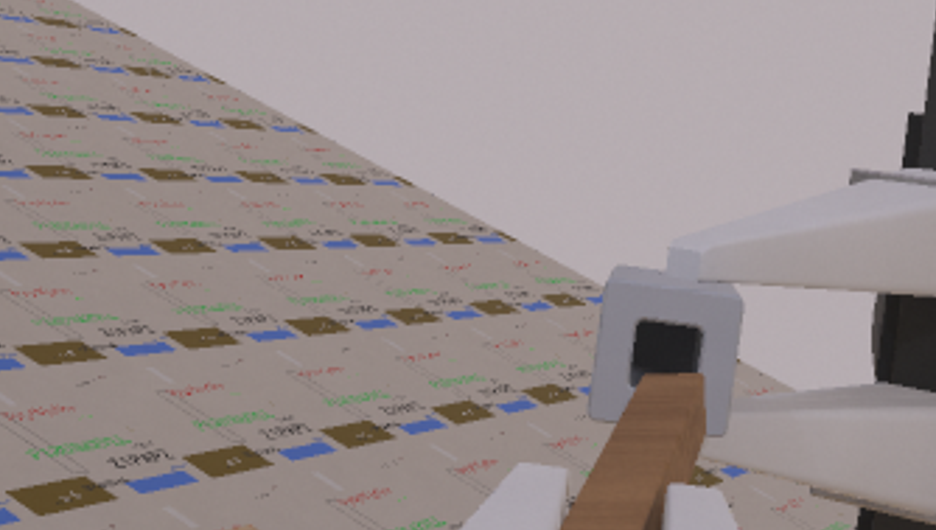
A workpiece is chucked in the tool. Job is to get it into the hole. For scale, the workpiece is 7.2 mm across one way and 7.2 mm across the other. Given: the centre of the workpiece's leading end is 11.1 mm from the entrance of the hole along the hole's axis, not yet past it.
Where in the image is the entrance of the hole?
(665, 358)

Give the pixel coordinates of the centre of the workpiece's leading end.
(674, 405)

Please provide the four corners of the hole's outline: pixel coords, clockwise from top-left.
(637, 319), (704, 328), (694, 396), (627, 387)

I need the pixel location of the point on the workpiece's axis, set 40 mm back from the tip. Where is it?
(629, 506)

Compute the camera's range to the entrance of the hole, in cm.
22.7 cm

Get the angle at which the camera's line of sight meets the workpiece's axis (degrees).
15 degrees

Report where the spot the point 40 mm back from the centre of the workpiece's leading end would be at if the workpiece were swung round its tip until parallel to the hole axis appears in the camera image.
(677, 458)

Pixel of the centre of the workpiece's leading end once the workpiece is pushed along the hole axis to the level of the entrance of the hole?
(673, 393)

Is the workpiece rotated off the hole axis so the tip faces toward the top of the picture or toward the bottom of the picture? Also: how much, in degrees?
up, 6 degrees

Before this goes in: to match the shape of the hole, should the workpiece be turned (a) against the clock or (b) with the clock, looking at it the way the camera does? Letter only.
b

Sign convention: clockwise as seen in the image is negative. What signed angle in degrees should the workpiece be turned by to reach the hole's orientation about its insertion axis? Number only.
-10

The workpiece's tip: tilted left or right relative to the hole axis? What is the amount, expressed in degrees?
right, 6 degrees

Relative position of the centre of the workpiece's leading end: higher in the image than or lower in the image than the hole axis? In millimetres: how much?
lower, 4.2 mm

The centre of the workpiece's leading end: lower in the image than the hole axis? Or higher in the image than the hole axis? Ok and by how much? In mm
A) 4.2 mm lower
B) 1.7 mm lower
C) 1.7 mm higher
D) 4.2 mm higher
A
